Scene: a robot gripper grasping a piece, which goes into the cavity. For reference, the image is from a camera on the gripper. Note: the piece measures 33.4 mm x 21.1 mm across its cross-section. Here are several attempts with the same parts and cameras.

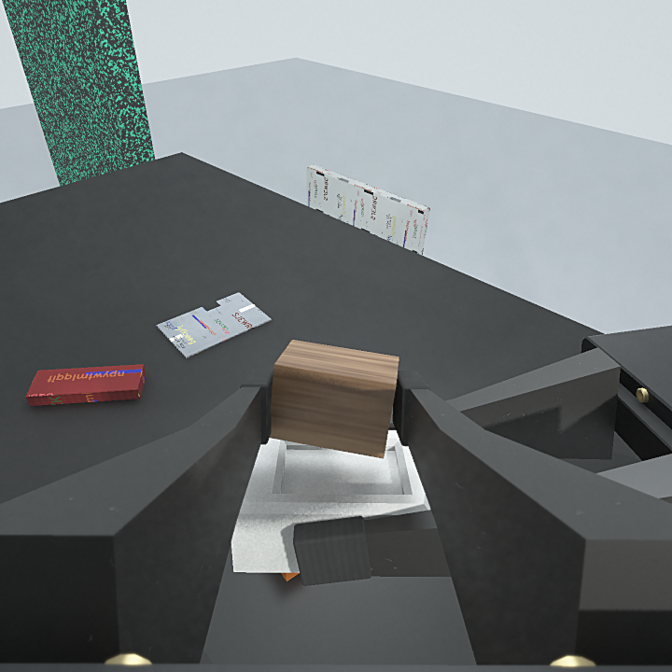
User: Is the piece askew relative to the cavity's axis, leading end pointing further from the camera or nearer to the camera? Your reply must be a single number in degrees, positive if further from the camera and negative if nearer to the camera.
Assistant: -4
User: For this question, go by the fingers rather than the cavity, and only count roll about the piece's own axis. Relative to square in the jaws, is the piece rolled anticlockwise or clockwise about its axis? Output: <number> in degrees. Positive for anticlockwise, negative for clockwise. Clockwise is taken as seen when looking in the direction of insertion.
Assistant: -9
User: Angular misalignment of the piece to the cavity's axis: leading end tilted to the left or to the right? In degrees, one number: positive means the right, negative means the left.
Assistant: -5
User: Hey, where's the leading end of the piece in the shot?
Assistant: (331, 430)

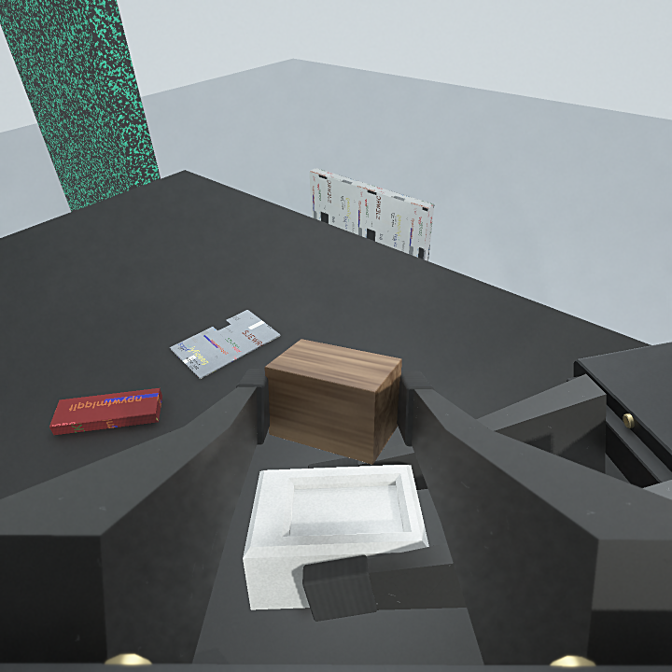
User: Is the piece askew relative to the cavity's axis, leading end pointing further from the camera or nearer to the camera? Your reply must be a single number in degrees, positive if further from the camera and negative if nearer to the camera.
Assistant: 0
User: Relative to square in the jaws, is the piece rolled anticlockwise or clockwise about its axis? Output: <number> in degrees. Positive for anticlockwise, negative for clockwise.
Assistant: -26
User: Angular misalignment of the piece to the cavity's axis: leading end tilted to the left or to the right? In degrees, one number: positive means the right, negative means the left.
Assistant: -2
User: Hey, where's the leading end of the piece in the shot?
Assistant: (334, 430)

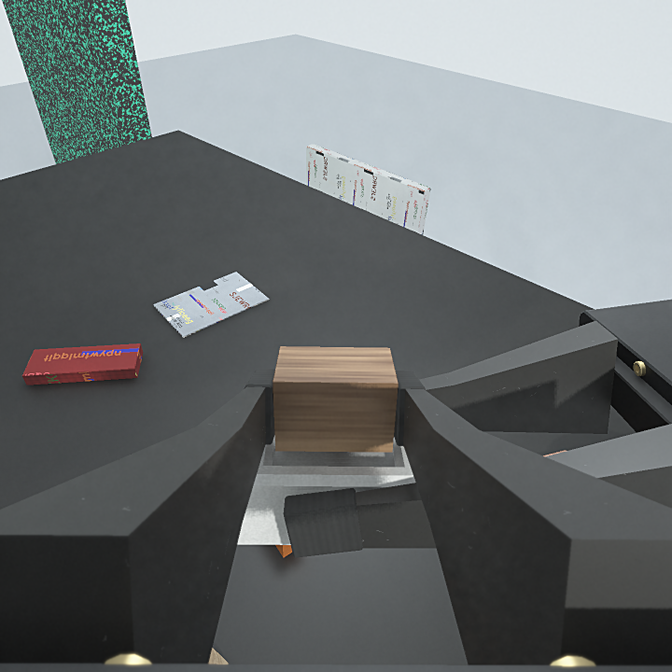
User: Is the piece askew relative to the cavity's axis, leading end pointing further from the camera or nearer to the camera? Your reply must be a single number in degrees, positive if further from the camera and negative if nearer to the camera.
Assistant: 0
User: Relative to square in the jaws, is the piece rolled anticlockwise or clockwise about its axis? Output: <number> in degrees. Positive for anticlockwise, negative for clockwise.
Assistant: 0
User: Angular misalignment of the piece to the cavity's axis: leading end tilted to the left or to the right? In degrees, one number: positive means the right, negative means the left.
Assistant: 0
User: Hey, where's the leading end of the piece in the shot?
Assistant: (333, 430)

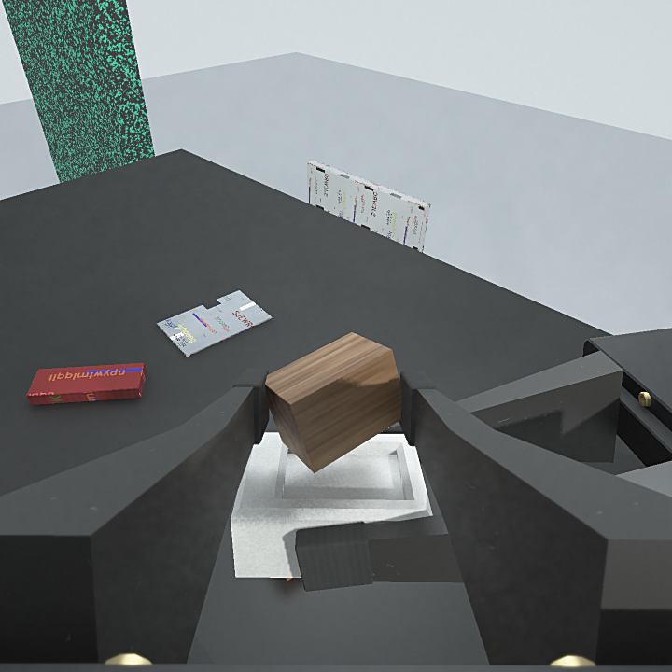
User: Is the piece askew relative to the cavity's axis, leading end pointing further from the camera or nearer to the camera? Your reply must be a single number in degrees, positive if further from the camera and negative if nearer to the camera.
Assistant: 1
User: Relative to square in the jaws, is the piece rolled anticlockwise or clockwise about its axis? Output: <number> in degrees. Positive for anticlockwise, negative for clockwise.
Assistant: 31
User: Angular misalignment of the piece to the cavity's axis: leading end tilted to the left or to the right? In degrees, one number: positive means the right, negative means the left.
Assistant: 16
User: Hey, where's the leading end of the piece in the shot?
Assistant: (344, 429)
